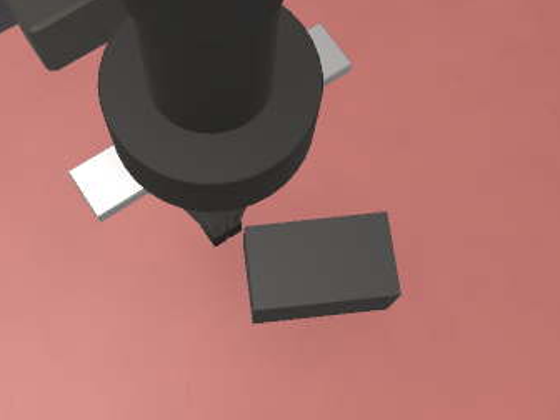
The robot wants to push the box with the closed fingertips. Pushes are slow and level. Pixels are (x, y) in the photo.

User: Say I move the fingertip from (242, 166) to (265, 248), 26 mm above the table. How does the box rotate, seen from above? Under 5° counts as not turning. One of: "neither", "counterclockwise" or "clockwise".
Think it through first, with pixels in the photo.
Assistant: In the photo, it goes mostly down.
The center of mass is at (318, 269). Projected to the push's height, it's at (320, 264).
The push's line passes left of the center of mass.
Pushing down, left of the center of mass, turns it counterclockwise.
Answer: counterclockwise
